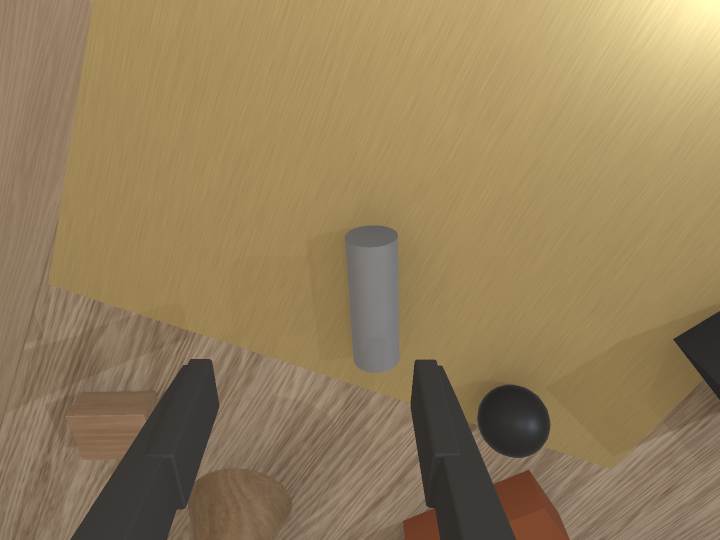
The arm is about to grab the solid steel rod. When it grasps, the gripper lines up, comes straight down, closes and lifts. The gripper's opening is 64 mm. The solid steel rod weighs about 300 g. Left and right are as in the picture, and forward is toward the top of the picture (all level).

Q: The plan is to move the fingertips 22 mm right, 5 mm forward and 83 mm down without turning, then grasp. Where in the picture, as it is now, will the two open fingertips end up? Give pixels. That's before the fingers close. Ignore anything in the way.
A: (303, 255) and (437, 256)

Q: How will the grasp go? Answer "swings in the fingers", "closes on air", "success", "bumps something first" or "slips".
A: slips
